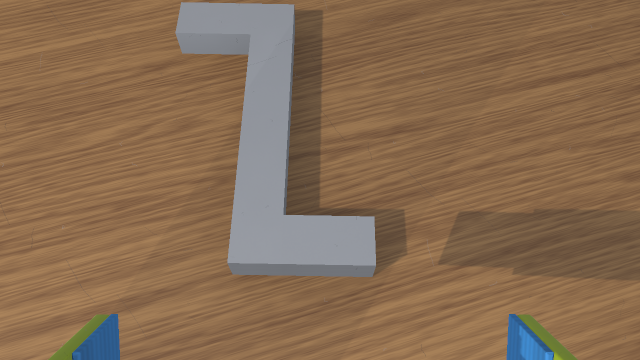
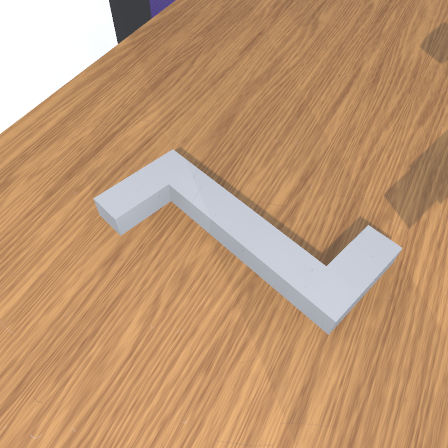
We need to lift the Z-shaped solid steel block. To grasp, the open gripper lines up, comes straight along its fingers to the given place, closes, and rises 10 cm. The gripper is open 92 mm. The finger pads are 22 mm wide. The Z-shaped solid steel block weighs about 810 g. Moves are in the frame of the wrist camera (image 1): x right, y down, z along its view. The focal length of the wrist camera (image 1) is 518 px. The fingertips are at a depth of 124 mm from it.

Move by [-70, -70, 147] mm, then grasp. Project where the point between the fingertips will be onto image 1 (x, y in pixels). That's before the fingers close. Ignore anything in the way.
[182, 127]

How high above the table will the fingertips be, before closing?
14 mm

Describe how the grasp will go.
A finger hits the Z-shaped solid steel block on the way in.

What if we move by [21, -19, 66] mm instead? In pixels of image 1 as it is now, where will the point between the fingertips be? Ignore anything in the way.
[373, 245]

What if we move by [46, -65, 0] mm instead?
[508, 86]

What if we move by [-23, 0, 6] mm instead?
[221, 349]

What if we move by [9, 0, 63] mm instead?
[341, 297]
